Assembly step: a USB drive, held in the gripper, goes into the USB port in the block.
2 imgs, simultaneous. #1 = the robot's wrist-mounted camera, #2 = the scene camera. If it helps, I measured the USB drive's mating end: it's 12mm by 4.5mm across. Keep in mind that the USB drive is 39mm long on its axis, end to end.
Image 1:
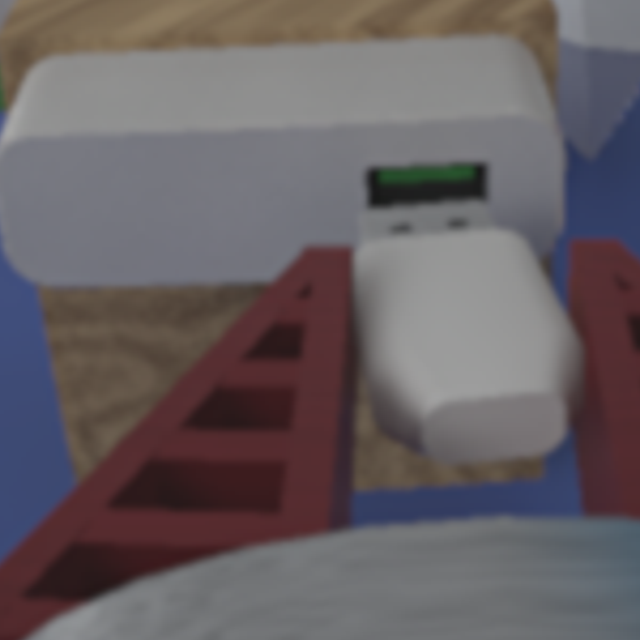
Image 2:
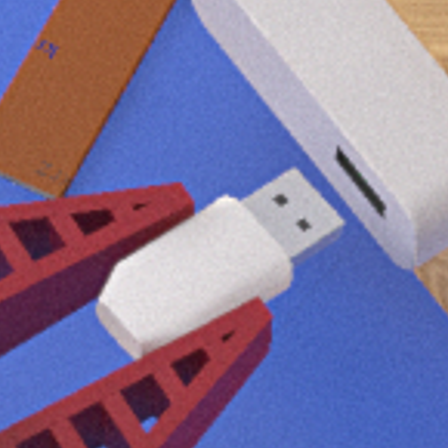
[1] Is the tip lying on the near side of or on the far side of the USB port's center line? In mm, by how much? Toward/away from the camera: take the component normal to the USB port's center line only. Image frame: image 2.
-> Far side, 1 mm
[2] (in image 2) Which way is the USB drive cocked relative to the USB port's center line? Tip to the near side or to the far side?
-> Far side
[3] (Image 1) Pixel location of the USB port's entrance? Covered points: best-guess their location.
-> (427, 185)
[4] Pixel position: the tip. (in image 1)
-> (421, 226)
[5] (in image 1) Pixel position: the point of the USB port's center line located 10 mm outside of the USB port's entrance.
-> (435, 238)
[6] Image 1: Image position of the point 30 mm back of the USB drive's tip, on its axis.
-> (473, 369)
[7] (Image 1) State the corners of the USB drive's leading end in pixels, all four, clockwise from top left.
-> (358, 209), (482, 199), (483, 242), (360, 252)
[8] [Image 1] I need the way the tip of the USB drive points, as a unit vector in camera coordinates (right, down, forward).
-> [-0.08, -0.19, 0.98]
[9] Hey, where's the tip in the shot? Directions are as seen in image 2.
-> (317, 202)
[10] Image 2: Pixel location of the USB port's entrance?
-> (360, 182)
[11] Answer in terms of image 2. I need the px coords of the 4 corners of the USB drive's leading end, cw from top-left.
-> (294, 166), (346, 222), (340, 238), (289, 182)
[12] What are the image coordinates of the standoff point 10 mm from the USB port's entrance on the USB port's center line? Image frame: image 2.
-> (307, 216)
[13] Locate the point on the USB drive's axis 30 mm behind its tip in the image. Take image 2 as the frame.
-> (166, 299)
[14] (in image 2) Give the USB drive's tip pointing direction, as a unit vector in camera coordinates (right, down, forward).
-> [0.75, -0.53, 0.39]
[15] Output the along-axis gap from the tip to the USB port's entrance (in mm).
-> 7 mm
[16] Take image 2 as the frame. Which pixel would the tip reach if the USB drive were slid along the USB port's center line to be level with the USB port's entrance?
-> (355, 177)
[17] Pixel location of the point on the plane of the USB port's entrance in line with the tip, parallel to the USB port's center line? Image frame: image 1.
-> (416, 188)
